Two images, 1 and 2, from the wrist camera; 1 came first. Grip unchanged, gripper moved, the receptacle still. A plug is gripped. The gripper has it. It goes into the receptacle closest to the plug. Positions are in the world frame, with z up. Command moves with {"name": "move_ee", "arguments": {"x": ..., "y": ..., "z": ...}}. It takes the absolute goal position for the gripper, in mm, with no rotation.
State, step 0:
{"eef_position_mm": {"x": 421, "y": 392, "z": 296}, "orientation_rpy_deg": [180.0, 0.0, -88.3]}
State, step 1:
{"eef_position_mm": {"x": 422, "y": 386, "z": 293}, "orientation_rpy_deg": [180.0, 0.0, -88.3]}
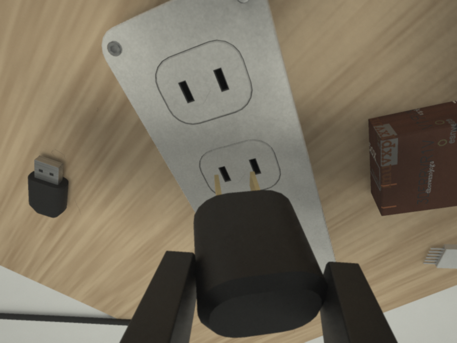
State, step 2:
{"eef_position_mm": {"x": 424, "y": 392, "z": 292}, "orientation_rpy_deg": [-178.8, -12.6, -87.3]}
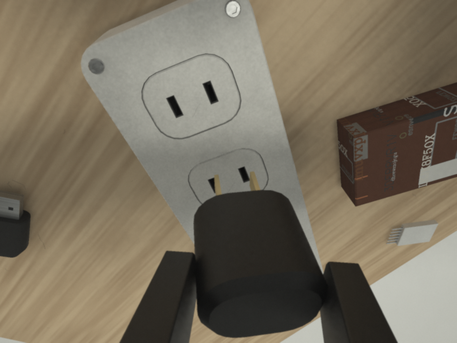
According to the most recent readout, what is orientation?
[-178.8, -12.6, -87.3]
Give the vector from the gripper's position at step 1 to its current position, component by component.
{"x": 2, "y": 6, "z": -1}
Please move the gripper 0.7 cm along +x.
{"name": "move_ee", "arguments": {"x": 431, "y": 392, "z": 292}}
